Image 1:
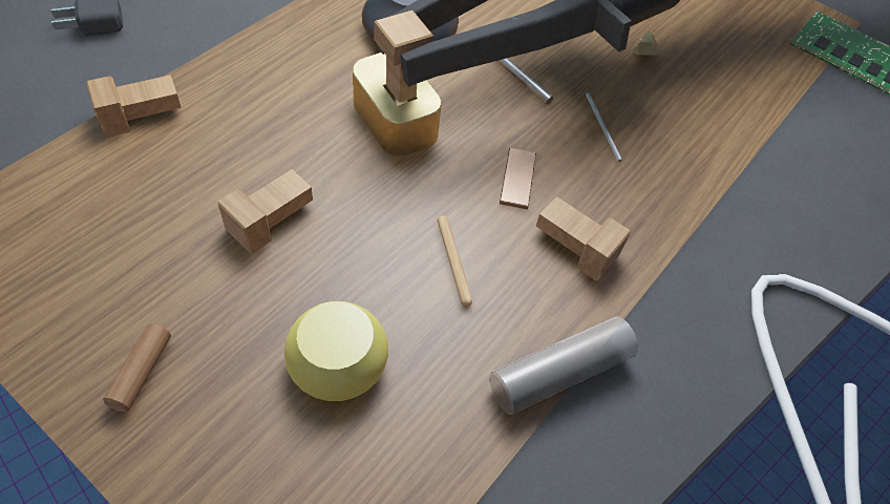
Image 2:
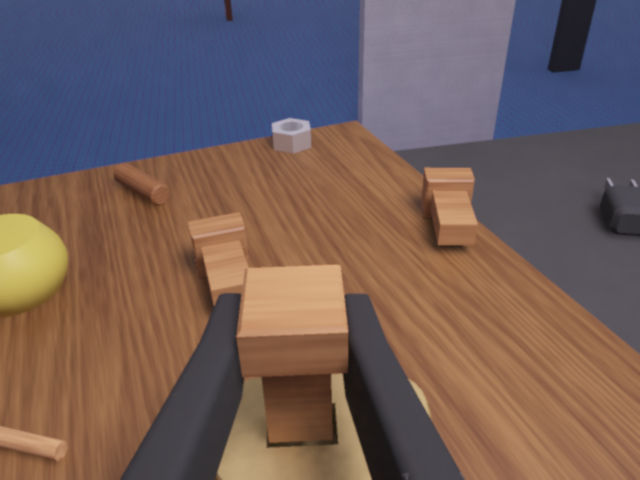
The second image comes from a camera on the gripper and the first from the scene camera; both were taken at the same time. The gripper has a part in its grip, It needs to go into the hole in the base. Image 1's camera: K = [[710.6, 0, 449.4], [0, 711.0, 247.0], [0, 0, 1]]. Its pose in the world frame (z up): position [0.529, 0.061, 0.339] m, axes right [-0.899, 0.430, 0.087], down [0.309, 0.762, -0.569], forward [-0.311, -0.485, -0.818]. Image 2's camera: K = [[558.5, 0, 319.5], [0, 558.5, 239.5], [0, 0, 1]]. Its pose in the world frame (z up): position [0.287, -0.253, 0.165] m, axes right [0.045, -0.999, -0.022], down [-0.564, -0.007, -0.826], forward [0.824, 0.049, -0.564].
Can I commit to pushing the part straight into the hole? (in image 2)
Yes. It's lined up and straight, so push it straight in.

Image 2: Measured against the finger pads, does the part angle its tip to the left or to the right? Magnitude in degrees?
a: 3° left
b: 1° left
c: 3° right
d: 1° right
c
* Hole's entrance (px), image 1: [400, 91]
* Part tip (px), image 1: [401, 90]
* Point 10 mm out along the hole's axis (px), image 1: [400, 79]
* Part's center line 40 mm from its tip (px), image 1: [403, 38]
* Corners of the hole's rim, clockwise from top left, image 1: [382, 85], [402, 78], [418, 98], [397, 105]
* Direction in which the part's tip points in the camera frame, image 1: [-0.09, 0.57, 0.82]
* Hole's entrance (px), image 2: [302, 424]
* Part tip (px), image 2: [300, 423]
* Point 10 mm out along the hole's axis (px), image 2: [300, 401]
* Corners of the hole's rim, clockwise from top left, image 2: [268, 405], [335, 402], [338, 444], [266, 447]
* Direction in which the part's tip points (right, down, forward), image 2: [0.02, 0.82, 0.57]
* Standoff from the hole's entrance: 1.2 mm
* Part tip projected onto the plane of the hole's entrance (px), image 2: [300, 425]
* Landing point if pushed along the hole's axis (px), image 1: [401, 92]
